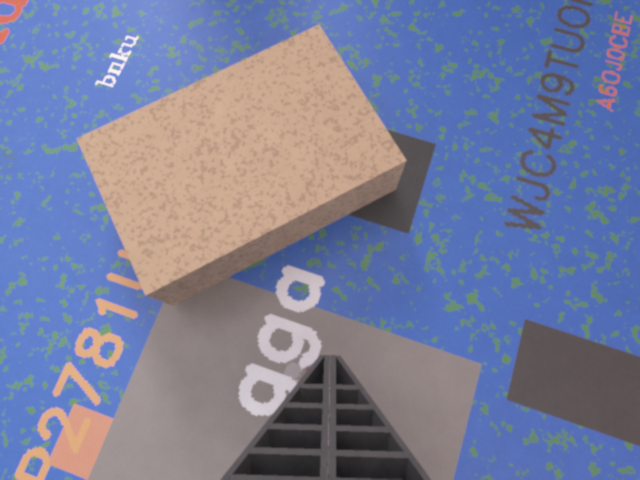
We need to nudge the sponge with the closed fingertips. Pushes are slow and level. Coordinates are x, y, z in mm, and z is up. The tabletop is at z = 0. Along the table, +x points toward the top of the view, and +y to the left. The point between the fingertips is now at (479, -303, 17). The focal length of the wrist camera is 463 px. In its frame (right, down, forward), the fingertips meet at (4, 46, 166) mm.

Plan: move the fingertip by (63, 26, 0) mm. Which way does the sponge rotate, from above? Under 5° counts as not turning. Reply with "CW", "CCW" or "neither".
neither

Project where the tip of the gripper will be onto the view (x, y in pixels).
(263, 202)

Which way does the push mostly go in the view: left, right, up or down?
up

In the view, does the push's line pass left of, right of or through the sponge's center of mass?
Through it

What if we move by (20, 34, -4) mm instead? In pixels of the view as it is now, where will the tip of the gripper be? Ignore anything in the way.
(240, 312)

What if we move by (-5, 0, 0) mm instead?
(329, 382)

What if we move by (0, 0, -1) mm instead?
(329, 368)
